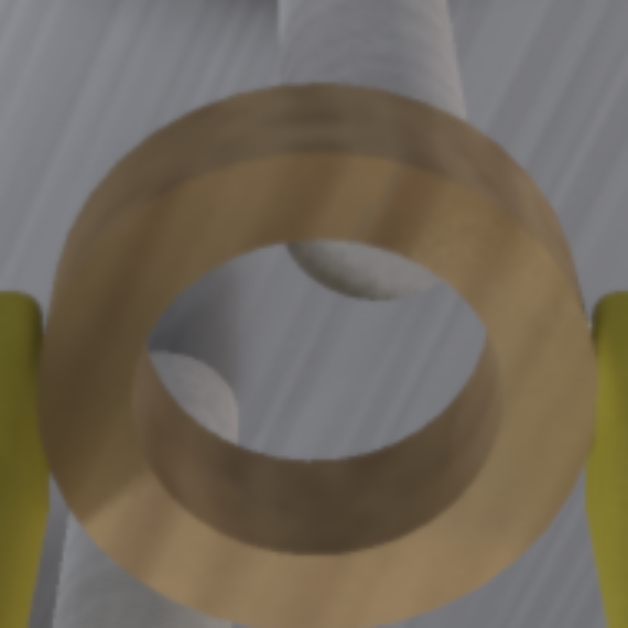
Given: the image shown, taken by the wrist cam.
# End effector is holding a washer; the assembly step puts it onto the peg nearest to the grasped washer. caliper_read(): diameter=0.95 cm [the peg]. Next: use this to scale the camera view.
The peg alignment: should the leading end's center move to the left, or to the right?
Right

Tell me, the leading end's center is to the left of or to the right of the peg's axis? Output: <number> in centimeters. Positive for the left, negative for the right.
0.3

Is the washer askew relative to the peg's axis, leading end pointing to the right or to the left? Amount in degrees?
0°

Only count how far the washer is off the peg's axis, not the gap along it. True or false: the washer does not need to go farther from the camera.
True

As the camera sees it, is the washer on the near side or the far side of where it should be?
the far side
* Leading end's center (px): (315, 314)
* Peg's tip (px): (380, 212)
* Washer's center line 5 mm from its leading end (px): (317, 392)
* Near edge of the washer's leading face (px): (301, 79)
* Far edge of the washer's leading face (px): (329, 532)
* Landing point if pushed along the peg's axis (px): (314, 263)
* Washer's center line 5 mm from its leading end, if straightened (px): (318, 392)
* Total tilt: 0°
